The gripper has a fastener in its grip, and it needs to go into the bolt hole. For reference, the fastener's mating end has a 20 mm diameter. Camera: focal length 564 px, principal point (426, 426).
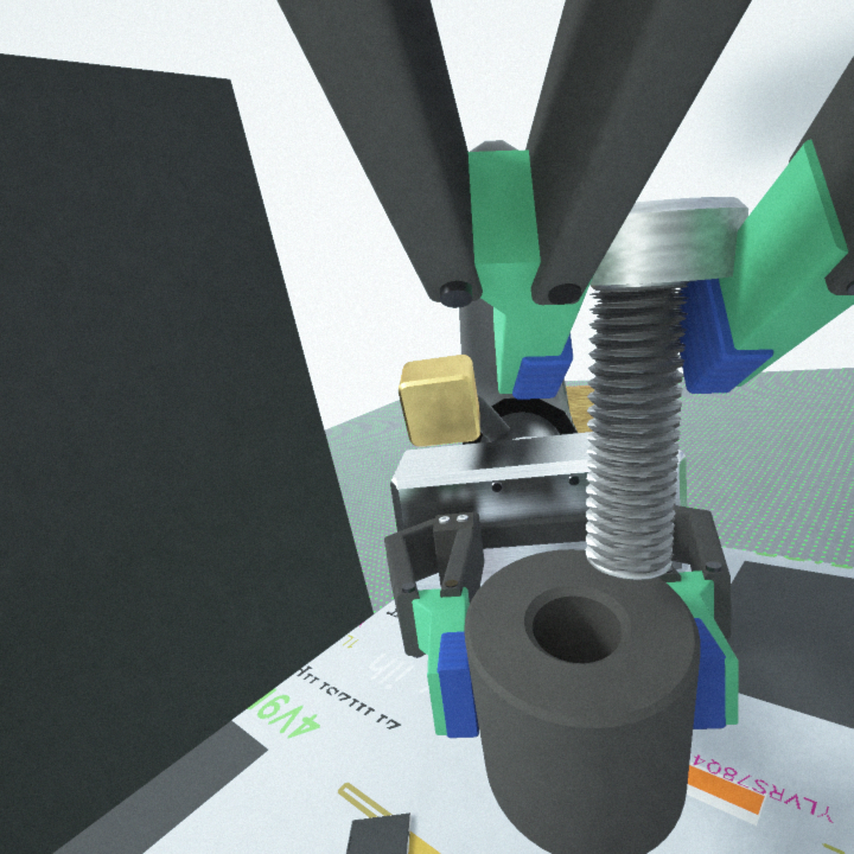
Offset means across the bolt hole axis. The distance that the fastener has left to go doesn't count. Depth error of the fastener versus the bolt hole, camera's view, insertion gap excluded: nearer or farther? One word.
farther
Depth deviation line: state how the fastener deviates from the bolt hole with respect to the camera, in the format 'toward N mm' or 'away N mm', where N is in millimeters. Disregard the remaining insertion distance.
away 7.1 mm
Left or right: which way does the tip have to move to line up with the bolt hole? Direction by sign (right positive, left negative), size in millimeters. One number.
-12.1
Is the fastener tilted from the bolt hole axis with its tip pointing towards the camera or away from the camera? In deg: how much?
Towards, 11 degrees
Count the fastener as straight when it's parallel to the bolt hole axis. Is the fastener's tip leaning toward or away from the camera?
It's leaning toward the camera.
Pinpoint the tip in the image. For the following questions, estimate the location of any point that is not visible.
(627, 559)
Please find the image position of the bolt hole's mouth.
(576, 621)
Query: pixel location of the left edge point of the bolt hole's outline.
(532, 617)
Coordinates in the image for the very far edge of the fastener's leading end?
(625, 541)
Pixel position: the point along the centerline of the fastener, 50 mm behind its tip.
(635, 351)
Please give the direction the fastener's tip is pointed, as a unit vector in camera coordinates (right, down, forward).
[0.06, 0.96, 0.28]
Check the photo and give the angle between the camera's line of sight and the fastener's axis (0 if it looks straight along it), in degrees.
61 degrees
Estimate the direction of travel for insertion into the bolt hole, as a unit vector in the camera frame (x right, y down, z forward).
[0.15, 0.88, 0.44]
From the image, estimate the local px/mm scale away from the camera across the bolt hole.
3.1
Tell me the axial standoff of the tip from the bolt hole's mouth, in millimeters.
14.5 mm
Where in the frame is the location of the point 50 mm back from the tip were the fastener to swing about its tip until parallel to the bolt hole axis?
(630, 364)
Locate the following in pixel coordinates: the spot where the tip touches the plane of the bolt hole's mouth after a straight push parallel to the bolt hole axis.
(627, 604)
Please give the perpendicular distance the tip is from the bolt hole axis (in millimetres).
14.1 mm
